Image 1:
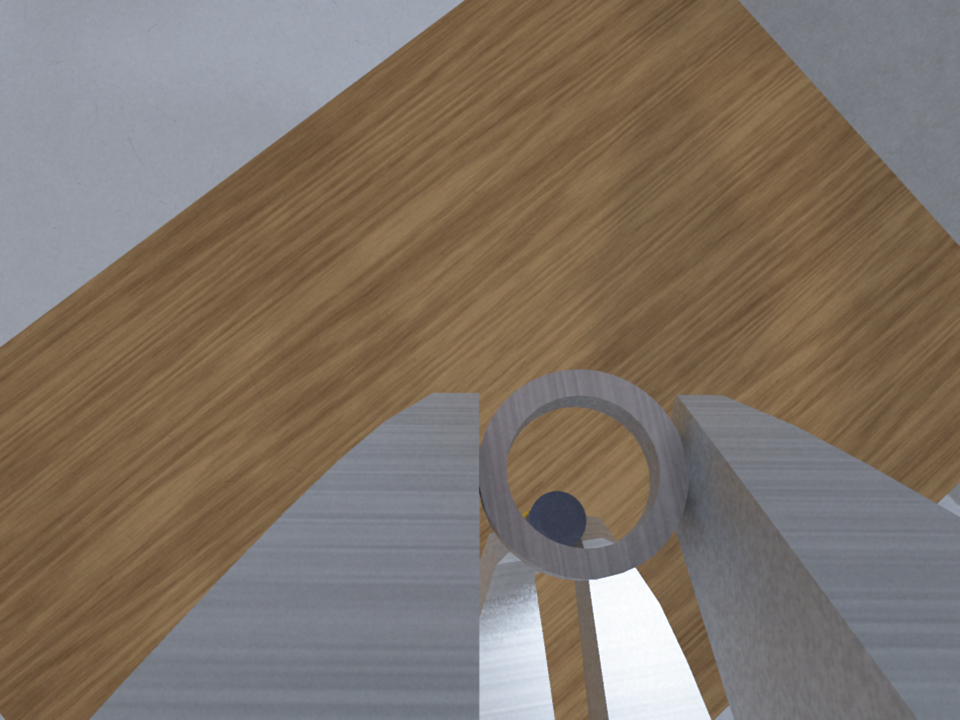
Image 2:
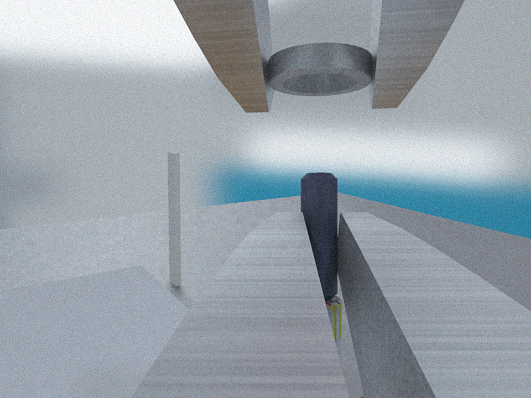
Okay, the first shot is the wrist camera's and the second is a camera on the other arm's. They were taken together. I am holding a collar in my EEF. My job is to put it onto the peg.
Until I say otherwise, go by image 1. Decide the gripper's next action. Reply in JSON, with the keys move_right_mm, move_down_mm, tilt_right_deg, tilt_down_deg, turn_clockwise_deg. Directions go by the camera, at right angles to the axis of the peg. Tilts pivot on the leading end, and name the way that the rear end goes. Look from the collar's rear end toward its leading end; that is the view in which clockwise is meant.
{"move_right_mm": -0.1, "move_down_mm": 3.0, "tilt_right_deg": 0, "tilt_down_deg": 0, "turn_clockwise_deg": 0}
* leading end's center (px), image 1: (577, 477)
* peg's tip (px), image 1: (558, 518)
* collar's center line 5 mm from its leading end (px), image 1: (582, 471)
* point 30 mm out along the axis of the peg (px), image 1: (583, 492)
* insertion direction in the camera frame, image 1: [-0.01, 0.31, 0.95]
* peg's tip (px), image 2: (318, 173)
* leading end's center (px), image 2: (319, 84)
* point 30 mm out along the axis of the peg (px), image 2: (319, 59)
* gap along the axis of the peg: 24 mm
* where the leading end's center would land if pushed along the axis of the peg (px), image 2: (319, 173)
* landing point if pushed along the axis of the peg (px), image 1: (558, 500)

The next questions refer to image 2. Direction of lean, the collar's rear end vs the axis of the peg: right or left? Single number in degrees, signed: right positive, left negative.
0

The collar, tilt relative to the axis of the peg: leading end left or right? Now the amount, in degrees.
0°

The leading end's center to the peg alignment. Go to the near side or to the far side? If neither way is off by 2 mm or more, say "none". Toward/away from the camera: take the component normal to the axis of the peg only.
near side

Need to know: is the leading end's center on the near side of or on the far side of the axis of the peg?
far side
